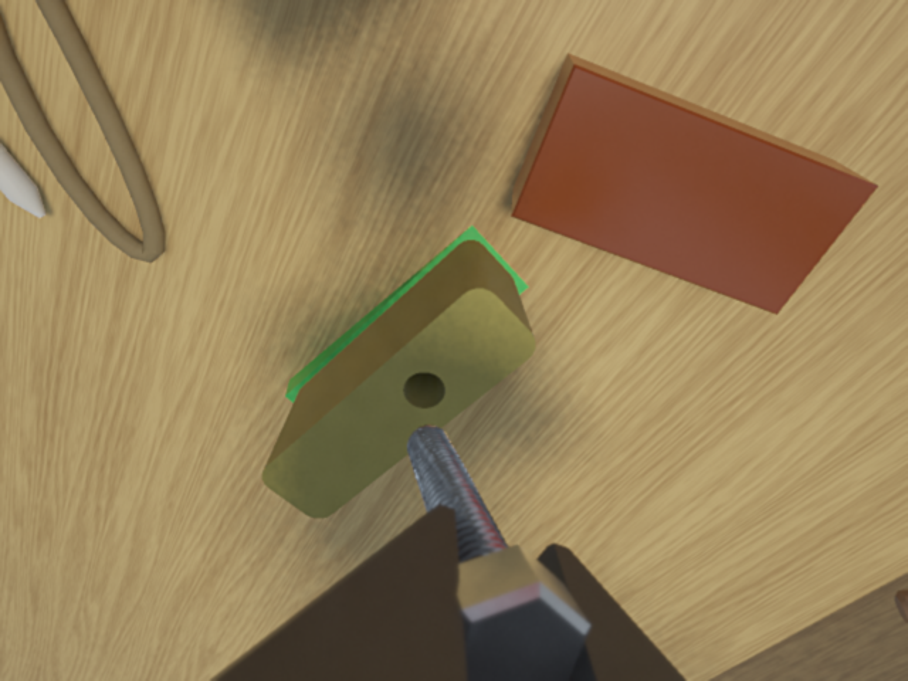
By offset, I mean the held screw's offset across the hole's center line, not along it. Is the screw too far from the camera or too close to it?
Too far from the camera, by 3.7 mm.

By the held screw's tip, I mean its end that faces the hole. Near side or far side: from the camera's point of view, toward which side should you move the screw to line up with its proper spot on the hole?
Near side

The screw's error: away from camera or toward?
Away from the camera.

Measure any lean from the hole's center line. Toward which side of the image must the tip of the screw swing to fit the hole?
Right

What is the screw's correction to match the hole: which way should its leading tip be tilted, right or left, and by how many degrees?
Right, 9 degrees

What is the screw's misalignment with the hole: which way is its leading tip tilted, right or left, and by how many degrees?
Left, 9 degrees

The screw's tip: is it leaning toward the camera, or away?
away

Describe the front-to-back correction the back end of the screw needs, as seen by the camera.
Leaning away from the camera

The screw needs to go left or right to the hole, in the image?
Left

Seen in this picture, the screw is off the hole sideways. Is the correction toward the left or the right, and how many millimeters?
Toward the left, 1.4 mm
